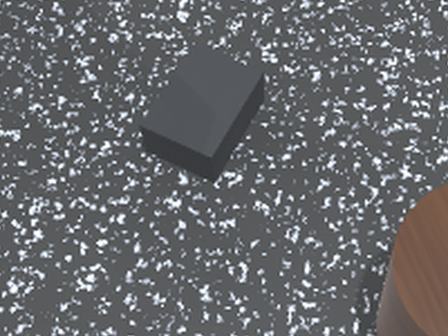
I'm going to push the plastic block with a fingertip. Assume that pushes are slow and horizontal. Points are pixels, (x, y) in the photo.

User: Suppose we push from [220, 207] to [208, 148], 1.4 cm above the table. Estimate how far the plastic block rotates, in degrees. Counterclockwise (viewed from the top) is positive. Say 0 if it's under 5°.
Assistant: 0

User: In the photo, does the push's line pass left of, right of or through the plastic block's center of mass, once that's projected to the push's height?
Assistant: Through it

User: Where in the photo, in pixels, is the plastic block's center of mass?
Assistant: [204, 112]
